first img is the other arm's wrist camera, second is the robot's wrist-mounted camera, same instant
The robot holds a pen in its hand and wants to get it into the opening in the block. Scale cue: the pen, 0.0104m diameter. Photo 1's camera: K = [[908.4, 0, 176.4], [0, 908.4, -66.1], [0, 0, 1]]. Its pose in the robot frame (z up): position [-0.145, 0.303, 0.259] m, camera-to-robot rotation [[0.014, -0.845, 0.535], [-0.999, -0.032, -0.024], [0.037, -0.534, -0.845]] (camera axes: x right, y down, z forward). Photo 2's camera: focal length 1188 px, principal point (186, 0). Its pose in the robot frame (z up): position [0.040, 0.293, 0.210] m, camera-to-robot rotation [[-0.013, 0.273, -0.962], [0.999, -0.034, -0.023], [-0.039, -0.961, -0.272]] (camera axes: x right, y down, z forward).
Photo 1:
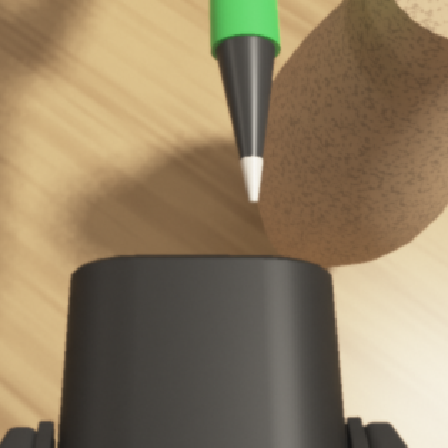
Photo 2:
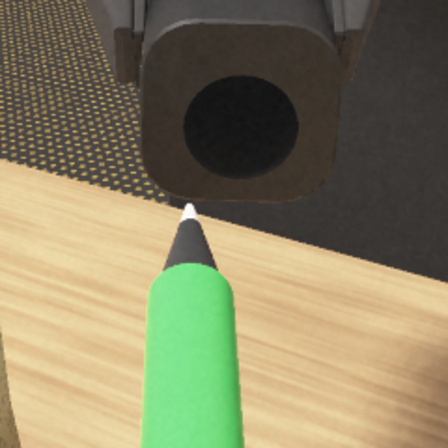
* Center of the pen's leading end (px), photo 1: (253, 201)
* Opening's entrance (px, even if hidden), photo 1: (198, 296)
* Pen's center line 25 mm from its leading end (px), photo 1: (244, 37)
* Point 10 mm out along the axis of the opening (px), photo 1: (198, 213)
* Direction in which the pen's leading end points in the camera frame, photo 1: [0.00, 0.81, -0.59]
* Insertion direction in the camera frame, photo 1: [-0.01, 0.81, -0.59]
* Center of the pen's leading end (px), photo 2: (189, 207)
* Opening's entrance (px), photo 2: (240, 128)
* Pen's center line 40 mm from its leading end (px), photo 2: (191, 394)
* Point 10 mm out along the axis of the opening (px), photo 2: (243, 159)
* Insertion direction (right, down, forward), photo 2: [0.01, -0.34, 0.94]
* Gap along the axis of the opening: 1.36 cm
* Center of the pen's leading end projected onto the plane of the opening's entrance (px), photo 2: (190, 161)
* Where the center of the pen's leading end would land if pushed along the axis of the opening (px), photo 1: (257, 308)
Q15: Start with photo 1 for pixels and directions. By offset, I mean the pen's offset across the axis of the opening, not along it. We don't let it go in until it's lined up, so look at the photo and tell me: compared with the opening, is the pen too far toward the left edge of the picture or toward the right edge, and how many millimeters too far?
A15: Toward the right edge, 7.1 mm
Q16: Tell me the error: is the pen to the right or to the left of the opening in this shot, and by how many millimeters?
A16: To the right, 7.1 millimeters
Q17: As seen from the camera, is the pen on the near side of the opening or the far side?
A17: far
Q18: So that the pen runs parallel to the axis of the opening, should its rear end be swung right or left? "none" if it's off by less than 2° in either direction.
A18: none
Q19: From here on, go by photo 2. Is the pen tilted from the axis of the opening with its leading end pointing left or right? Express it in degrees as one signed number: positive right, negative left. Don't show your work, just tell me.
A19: -1
